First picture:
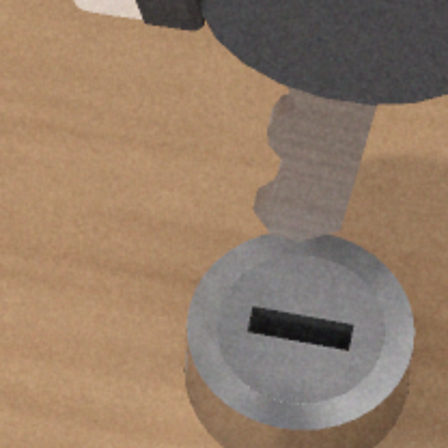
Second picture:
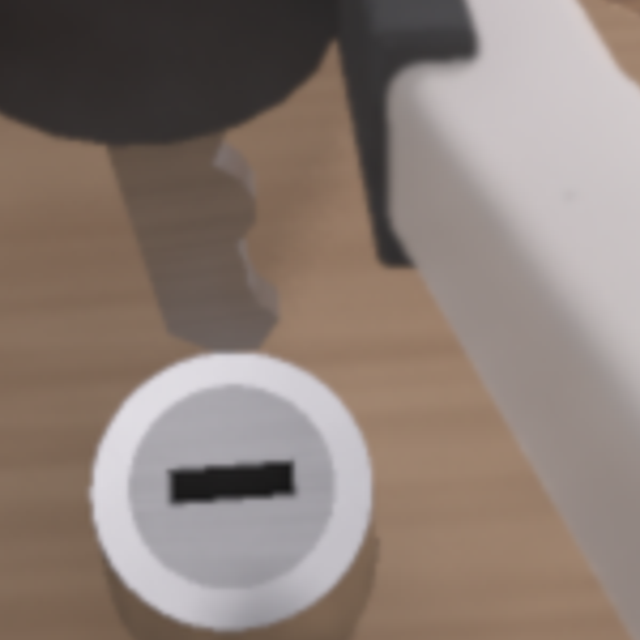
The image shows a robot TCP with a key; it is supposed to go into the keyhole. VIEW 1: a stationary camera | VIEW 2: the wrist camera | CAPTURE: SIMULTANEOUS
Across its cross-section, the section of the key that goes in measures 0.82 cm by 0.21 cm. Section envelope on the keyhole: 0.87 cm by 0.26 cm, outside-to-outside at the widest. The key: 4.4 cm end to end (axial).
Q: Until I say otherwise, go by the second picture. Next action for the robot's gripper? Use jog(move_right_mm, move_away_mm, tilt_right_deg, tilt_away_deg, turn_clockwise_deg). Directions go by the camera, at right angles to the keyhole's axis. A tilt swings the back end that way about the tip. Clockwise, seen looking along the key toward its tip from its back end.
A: jog(-1.7, 0.1, 6, 1, 0)

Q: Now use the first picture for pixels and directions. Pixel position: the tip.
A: [287, 227]

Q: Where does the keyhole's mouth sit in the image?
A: [300, 328]

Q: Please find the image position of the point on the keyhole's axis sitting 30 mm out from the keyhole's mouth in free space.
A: [315, 142]

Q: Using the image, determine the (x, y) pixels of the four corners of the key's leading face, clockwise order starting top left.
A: [275, 213], [304, 220], [300, 241], [270, 234]

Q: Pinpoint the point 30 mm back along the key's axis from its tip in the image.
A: [343, 25]

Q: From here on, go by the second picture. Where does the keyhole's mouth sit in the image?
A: [231, 482]

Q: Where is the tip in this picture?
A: [238, 337]

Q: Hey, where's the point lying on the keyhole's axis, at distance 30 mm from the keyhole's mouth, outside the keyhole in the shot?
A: [193, 201]

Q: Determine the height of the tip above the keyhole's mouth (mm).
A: 16.2 mm

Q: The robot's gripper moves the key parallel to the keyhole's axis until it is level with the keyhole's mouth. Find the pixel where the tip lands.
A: [256, 481]

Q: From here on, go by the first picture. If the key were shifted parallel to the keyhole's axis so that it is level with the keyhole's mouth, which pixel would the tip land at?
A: [280, 325]

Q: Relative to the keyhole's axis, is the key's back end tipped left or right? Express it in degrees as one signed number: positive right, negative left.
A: 6

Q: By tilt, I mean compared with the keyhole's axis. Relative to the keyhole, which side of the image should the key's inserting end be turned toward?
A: Right
